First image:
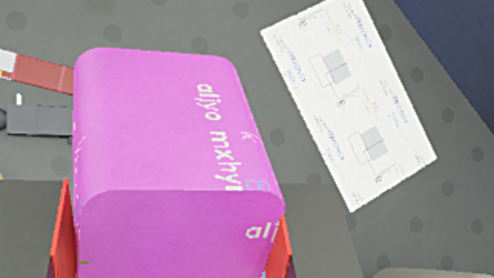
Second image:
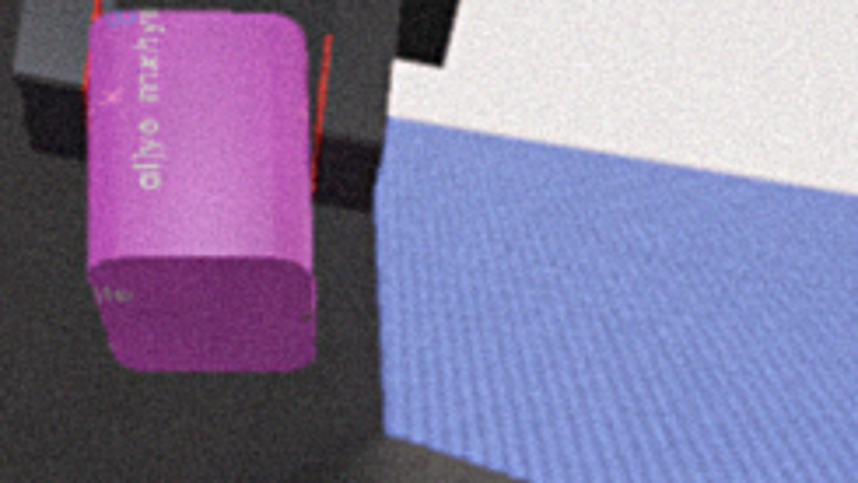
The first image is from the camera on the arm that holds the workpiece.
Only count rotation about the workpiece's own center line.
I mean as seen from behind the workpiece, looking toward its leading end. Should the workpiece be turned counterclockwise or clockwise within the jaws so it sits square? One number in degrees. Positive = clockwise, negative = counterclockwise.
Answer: -6

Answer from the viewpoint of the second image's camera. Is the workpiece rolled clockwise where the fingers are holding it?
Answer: No

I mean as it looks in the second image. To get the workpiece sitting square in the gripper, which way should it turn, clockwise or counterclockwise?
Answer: Clockwise

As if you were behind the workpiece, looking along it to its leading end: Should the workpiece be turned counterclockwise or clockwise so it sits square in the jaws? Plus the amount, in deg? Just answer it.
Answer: Counterclockwise, 6 degrees
